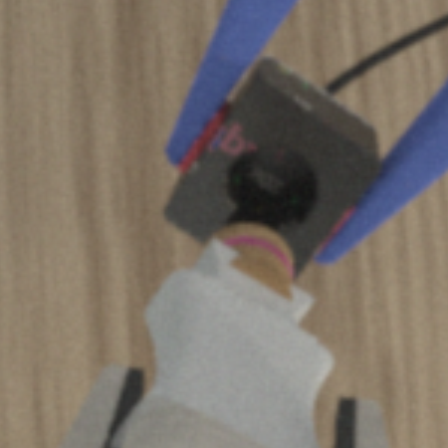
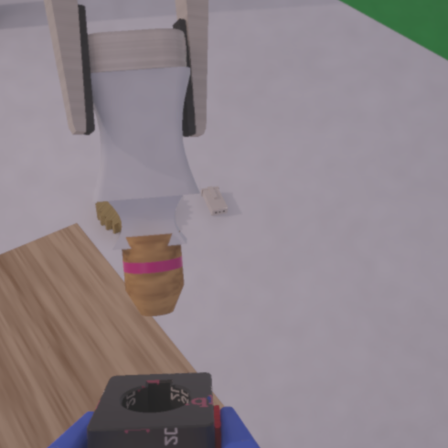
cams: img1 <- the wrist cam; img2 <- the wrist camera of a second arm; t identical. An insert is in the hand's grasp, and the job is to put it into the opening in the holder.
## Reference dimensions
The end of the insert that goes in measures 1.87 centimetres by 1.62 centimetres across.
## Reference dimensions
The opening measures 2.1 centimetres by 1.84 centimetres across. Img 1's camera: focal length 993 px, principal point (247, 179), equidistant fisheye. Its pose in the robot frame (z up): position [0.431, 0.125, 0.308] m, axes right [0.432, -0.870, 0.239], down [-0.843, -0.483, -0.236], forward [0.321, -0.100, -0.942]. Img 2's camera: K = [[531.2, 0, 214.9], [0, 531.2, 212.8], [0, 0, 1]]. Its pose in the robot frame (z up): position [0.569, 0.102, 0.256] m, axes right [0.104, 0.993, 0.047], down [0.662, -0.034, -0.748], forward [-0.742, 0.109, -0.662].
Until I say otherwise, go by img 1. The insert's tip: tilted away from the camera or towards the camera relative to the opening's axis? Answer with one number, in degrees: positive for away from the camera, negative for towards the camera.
-1.1
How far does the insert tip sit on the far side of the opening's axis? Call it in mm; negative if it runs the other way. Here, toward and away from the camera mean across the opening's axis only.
3.2
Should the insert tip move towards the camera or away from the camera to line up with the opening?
Towards
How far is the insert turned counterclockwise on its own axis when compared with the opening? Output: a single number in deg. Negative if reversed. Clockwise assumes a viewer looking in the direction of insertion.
0.9
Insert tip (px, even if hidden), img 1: (247, 248)
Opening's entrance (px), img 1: (270, 191)
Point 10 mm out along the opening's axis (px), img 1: (267, 209)
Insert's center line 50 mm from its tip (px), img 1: (233, 408)
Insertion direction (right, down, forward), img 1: [0.08, -0.34, 0.94]
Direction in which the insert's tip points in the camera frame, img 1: [0.04, -0.36, 0.93]
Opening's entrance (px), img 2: (156, 397)
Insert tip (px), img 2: (157, 312)
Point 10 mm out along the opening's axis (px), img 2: (154, 360)
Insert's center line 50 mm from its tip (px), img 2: (141, 129)
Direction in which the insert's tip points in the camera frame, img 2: [0.08, 1.00, 0.06]
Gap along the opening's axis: 22.3 mm
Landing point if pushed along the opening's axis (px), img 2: (159, 391)
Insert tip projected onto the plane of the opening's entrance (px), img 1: (256, 203)
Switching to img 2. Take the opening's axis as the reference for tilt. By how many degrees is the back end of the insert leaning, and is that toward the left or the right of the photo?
2.9°, toward the left.
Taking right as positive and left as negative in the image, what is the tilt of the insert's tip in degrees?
2.9°
